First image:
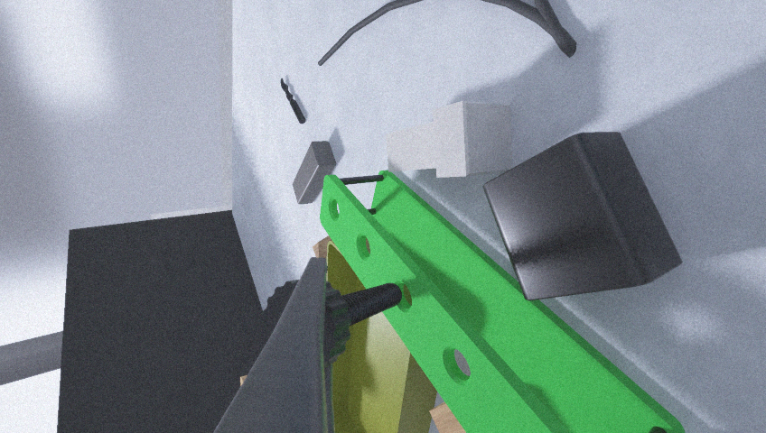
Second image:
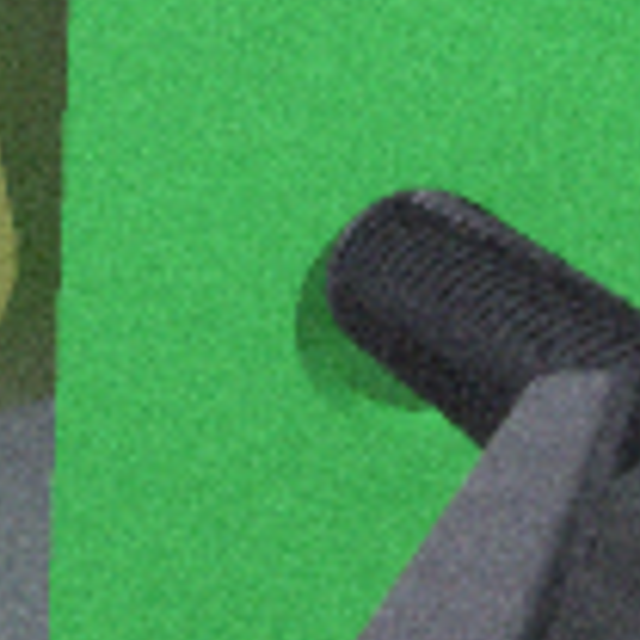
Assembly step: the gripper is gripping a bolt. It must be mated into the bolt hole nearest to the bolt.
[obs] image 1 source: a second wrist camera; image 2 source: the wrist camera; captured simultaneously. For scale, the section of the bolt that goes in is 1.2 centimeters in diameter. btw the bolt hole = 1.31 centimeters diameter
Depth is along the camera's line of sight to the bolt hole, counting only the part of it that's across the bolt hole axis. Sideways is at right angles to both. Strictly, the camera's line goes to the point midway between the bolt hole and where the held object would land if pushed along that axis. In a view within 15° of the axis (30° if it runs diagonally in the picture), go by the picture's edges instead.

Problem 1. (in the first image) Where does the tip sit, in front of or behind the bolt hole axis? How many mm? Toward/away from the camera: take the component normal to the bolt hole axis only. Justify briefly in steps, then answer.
Tip at [391, 294], bolt hole at [402, 296]
Gap along the axis ≈ 4.4 mm
Pushed straight in, it lands at [398, 292]
Its miss has a component of 1.6 px away from the viewer
Scale that way ≈ 1.05 px/mm
Offset = 1.6 / 1.05 = 1.5 mm
So: Behind, 1.5 mm
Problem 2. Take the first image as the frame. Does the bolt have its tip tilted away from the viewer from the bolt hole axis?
Yes
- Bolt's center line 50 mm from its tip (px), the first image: [335, 314]
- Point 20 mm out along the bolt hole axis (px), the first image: [367, 308]
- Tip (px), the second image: [411, 268]
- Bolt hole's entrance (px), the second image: [418, 316]
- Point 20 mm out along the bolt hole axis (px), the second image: [363, 299]
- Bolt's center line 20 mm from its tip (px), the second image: [519, 348]
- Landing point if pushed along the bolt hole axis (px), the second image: [422, 272]
